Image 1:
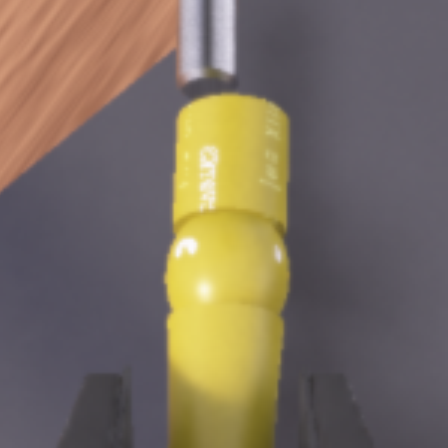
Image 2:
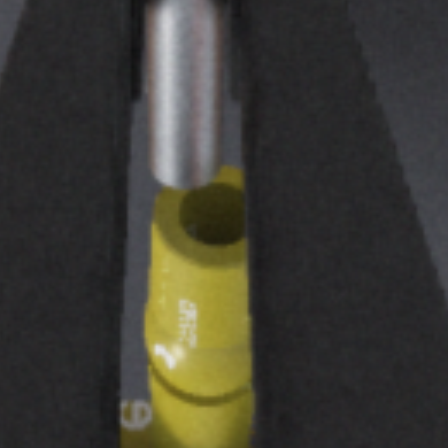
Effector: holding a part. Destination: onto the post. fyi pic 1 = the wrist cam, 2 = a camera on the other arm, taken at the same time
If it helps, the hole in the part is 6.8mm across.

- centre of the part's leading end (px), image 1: (233, 119)
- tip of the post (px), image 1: (207, 89)
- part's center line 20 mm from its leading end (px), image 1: (226, 304)
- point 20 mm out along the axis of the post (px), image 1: (206, 266)
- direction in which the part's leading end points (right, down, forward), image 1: [0.04, -0.95, 0.31]
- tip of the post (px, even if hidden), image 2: (186, 164)
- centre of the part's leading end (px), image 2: (216, 213)
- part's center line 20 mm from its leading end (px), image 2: (206, 342)
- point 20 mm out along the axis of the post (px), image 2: (186, 305)
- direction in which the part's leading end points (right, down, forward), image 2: [0.04, -0.77, -0.64]
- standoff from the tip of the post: 4.5 mm
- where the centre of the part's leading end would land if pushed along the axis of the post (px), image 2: (217, 180)
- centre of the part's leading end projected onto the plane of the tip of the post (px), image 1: (233, 81)
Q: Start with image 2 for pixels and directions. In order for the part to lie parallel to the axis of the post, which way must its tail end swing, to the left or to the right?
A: right
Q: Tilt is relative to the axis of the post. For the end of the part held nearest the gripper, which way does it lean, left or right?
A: left
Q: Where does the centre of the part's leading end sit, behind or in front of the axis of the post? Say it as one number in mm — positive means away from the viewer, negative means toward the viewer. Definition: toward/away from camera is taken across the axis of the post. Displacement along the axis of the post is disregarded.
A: -1.7
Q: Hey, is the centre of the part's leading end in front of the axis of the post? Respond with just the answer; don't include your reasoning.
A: yes
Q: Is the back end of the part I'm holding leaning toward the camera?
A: No.
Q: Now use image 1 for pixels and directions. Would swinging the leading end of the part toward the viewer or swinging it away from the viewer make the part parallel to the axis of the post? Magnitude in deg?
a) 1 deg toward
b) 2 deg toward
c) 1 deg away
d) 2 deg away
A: d
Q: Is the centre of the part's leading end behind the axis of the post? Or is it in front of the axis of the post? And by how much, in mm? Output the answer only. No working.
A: 1.7 mm in front
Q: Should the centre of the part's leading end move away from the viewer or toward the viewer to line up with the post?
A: away
